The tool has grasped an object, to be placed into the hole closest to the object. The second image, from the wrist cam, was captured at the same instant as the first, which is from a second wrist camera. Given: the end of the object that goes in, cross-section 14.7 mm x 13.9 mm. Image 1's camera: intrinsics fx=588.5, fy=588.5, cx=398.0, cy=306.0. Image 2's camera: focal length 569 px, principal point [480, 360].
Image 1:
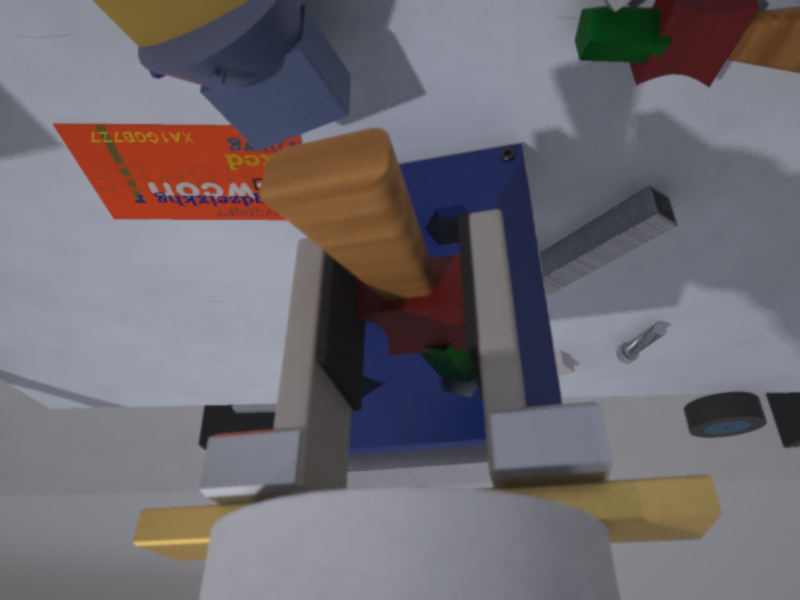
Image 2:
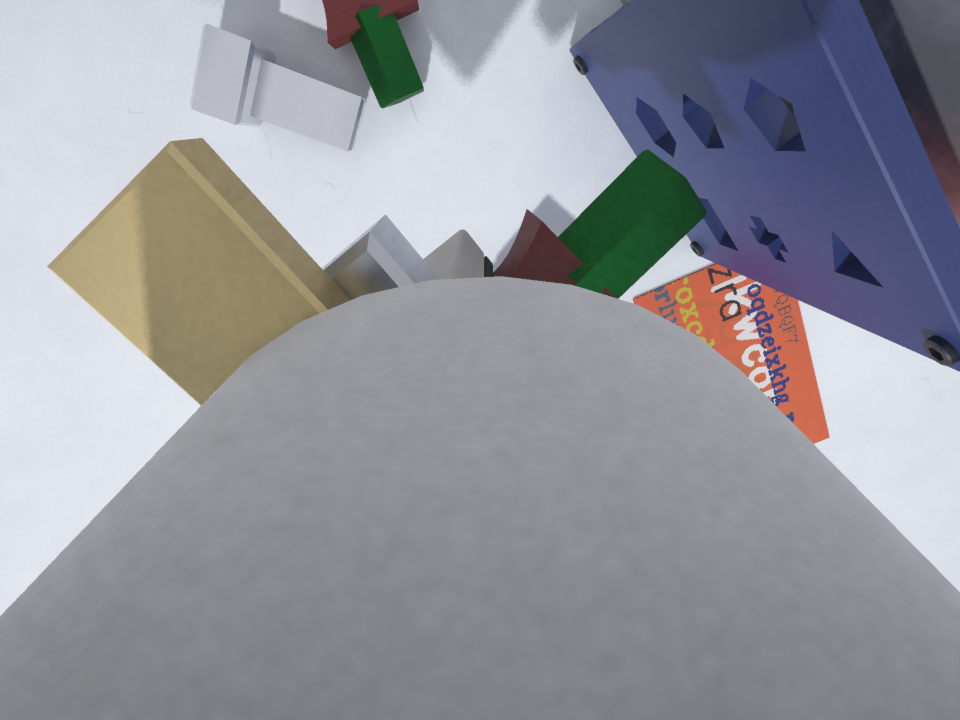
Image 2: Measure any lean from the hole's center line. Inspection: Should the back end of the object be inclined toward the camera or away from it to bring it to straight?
The back end should be inclined 2° toward the camera.

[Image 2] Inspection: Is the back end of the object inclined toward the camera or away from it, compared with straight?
The back end is inclined 2° away from the camera.

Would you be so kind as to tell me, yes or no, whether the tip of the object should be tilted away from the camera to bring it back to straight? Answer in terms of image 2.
Yes

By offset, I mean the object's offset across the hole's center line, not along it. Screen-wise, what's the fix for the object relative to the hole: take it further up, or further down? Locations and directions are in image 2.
Take it further down on the screen.

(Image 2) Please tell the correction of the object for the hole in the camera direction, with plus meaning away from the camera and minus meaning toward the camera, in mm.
+4.0 mm

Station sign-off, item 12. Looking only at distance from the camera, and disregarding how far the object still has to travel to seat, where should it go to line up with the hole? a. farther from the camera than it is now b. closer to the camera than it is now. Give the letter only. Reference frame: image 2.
a

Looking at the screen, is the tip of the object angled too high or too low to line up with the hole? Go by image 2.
Too high

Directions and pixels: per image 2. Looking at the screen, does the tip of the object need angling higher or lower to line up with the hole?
Lower

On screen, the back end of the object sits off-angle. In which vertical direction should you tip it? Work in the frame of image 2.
Up
